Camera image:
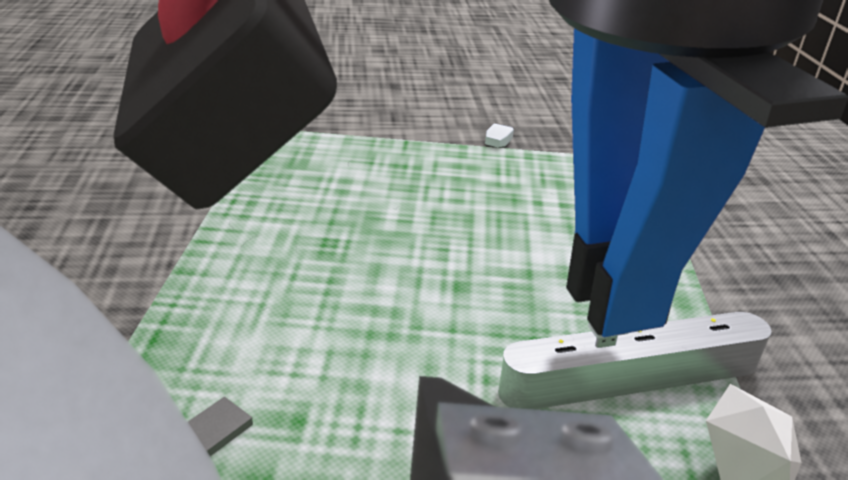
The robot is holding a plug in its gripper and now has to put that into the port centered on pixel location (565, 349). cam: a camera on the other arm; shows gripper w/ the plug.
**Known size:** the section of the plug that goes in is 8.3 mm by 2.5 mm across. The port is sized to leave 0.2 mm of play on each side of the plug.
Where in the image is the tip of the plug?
(605, 345)
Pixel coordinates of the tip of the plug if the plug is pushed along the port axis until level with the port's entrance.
(602, 356)
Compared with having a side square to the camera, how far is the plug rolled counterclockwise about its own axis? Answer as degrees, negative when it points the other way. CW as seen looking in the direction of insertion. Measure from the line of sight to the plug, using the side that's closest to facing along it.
33.7
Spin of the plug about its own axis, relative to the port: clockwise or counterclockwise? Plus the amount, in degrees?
0.0°
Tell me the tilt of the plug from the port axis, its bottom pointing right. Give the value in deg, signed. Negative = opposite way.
1.6
